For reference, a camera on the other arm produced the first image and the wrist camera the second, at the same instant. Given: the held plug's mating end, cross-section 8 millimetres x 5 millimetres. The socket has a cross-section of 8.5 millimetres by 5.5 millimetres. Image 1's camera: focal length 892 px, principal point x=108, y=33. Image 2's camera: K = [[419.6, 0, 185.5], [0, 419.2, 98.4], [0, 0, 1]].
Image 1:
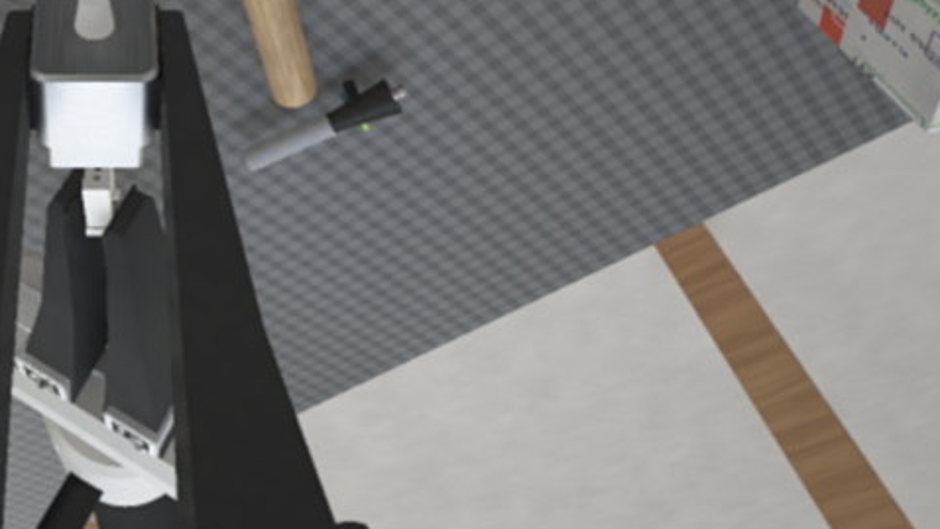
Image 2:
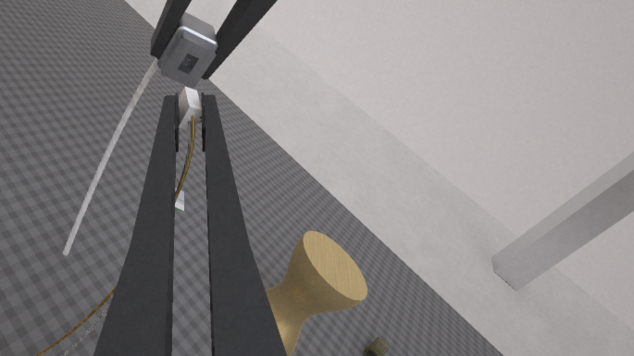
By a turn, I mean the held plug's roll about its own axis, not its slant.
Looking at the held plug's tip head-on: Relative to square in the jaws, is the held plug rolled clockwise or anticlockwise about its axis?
anticlockwise
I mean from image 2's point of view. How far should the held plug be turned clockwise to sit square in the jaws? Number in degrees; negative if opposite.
-27
